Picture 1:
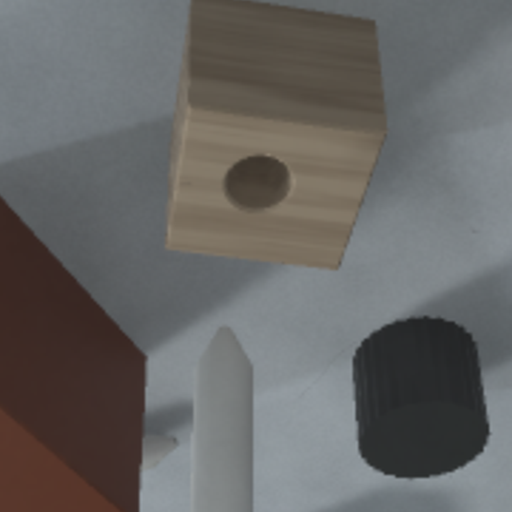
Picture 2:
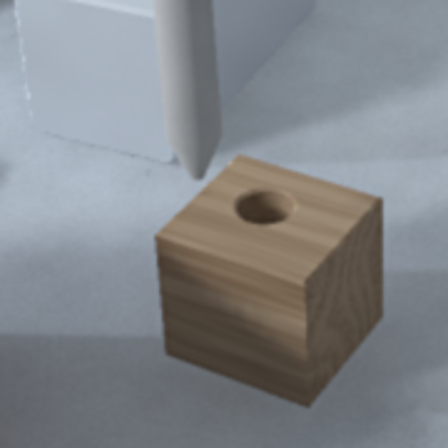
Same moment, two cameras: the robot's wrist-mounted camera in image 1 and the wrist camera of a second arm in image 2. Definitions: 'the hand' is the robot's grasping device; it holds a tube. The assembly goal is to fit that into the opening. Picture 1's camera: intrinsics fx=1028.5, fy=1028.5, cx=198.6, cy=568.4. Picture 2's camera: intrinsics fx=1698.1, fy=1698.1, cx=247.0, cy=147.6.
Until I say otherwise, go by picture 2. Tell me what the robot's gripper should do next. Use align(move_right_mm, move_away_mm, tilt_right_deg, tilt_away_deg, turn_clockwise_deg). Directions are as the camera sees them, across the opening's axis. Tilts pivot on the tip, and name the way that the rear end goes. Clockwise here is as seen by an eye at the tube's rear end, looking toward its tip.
align(11.0, 12.1, 1, 0, 0)
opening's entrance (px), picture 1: [259, 185]
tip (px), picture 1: [224, 330]
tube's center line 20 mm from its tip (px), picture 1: [223, 431]
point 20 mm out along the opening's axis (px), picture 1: [260, 280]
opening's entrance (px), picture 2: [265, 205]
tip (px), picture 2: [197, 176]
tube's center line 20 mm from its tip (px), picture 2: [188, 72]
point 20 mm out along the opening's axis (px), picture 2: [260, 108]
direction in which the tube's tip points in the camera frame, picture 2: [0.05, 0.83, 0.56]
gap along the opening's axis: 15 mm
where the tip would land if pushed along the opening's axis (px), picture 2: [203, 251]
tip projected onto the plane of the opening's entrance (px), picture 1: [225, 261]
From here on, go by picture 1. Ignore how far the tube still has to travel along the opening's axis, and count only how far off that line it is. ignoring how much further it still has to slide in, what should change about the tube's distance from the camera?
make it closer
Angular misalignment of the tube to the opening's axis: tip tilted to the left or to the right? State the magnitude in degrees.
0 degrees
